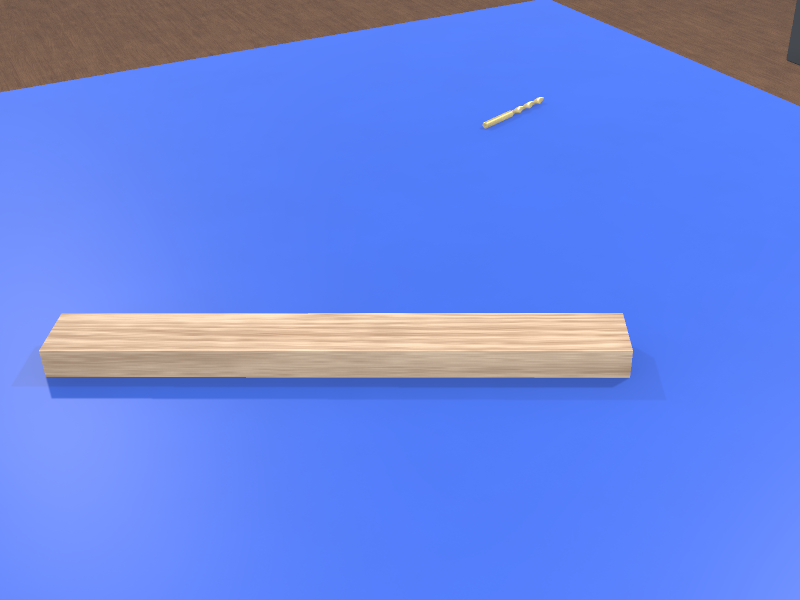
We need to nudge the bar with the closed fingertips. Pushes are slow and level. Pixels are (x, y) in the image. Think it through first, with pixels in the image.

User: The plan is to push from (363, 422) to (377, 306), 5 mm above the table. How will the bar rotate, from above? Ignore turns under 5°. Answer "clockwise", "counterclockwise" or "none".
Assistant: Center of mass: (335, 344)
Looking along the push, its line passes 17 mm right of the center of mass.
Pushing on the right turns it counterclockwise.
Answer: counterclockwise
